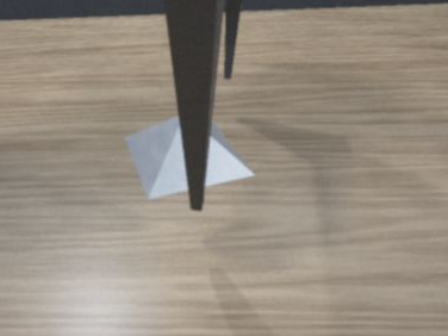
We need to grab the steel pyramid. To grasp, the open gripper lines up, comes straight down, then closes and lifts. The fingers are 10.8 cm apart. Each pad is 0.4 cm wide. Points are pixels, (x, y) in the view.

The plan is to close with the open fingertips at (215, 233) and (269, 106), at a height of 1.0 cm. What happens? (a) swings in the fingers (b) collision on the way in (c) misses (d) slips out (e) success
c
